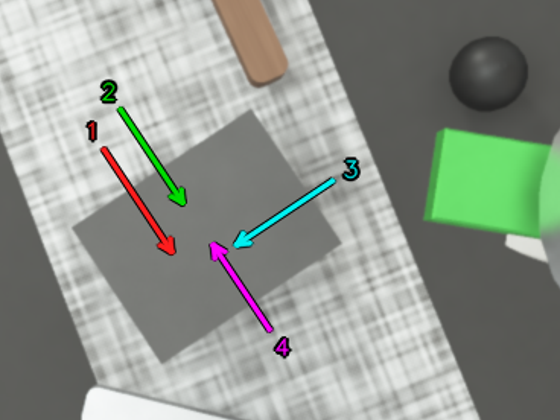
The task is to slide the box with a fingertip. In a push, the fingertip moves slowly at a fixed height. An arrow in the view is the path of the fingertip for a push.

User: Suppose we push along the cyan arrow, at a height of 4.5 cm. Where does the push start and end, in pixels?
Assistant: From [332, 180] to [236, 244]

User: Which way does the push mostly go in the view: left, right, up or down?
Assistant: left

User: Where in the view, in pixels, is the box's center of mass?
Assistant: [204, 238]

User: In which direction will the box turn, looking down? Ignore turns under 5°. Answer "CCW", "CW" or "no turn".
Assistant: CW
